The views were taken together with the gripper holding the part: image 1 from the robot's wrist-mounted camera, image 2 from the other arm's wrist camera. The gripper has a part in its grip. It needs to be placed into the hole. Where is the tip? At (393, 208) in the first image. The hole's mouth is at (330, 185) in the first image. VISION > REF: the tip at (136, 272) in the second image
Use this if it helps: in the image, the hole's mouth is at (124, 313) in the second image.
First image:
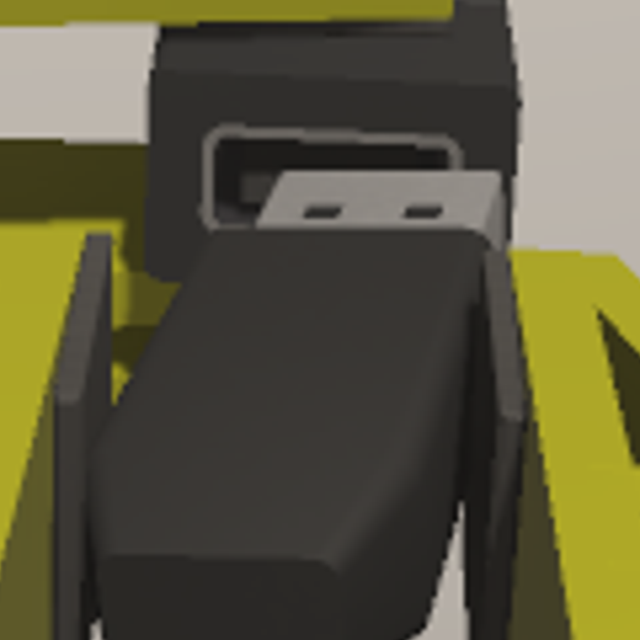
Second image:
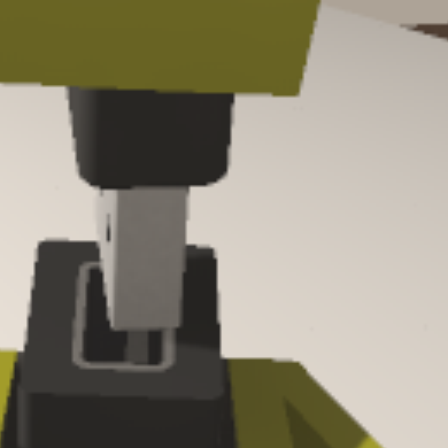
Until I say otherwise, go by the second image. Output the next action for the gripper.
Swing the part's rear end 10° to the far side, pivoting on its tip. Turn it 7° clockwise, as seen from its rear end. Move the part 0.7 mm left and 3.4 mm to the near side. Then slide it straight in.
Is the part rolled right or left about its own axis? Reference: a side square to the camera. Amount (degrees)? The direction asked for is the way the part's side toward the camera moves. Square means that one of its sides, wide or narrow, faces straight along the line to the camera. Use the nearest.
right, 7°
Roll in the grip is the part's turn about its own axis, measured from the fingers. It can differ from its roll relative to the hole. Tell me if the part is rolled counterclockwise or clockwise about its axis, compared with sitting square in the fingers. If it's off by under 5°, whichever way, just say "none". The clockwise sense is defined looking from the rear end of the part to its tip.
counterclockwise
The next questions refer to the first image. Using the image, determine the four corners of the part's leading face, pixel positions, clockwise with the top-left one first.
(281, 169), (502, 170), (506, 247), (288, 245)
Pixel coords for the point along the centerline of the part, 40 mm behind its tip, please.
(231, 600)
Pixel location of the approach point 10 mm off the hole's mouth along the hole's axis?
(329, 264)
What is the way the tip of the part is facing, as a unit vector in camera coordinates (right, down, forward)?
[0.14, -0.40, 0.91]
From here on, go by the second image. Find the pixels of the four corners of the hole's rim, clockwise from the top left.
(88, 265), (163, 269), (164, 366), (81, 363)
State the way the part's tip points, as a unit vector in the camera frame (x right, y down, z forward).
[-0.06, 0.74, 0.67]
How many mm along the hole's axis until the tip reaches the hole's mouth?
1.2 mm
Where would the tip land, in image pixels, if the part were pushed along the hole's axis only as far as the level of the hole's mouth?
(135, 288)
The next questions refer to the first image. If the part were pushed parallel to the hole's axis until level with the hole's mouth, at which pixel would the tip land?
(393, 199)
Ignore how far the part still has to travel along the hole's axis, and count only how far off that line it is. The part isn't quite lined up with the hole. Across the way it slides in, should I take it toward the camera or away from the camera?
toward
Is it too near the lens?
No
